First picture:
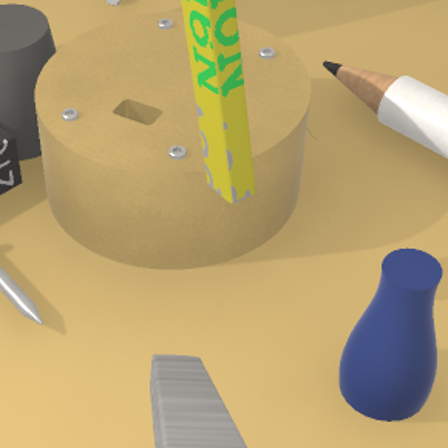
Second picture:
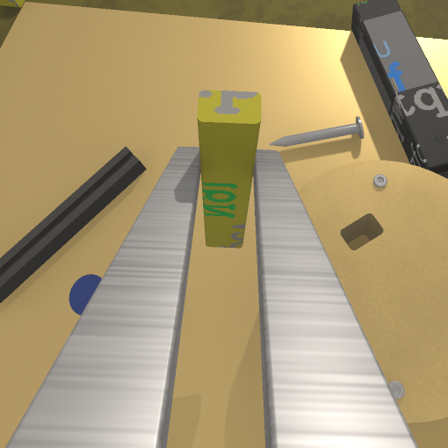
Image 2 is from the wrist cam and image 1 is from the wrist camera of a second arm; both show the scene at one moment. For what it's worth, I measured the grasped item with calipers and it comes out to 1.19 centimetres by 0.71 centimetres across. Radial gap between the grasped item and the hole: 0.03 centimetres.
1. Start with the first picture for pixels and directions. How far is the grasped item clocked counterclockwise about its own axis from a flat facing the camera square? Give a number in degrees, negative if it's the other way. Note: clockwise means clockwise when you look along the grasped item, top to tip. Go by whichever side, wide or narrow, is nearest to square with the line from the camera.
27.3
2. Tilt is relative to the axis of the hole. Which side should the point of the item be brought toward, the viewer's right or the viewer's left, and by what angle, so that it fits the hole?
The viewer's left, 7.9°
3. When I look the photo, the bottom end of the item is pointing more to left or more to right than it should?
right
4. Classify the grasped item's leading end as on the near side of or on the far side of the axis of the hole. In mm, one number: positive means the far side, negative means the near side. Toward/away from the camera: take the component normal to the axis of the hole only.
-36.7
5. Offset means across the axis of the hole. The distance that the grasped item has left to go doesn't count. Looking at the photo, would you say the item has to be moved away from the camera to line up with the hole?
Yes
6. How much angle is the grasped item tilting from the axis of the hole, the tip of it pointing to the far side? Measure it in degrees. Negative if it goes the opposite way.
-7.3
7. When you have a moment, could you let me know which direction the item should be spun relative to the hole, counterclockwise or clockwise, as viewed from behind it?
Counterclockwise
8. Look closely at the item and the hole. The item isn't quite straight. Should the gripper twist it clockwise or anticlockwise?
anticlockwise
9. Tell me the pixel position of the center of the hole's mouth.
[137, 111]
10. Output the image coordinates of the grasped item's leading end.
[231, 187]
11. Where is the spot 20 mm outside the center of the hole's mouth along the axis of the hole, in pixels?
[135, 47]
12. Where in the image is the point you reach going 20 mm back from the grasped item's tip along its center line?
[222, 113]
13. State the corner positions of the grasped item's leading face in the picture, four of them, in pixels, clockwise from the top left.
[205, 182], [231, 171], [257, 192], [231, 204]
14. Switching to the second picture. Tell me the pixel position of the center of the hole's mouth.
[361, 231]
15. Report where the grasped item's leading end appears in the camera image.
[224, 236]
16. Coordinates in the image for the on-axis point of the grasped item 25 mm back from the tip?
[225, 208]
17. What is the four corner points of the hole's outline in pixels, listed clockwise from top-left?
[338, 231], [370, 211], [385, 231], [352, 252]
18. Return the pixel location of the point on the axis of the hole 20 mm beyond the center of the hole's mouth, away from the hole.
[366, 212]
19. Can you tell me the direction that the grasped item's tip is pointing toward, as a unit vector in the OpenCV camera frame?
[-0.02, 0.53, 0.85]
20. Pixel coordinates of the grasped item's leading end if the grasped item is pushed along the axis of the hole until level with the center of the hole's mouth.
[226, 240]
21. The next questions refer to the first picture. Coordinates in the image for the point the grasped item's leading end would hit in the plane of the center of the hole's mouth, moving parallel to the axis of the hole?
[230, 202]
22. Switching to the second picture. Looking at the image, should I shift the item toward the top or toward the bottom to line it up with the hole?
Shift it toward the top of the image.
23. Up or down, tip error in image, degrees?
Down 3.0°
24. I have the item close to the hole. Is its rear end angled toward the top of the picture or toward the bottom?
Top
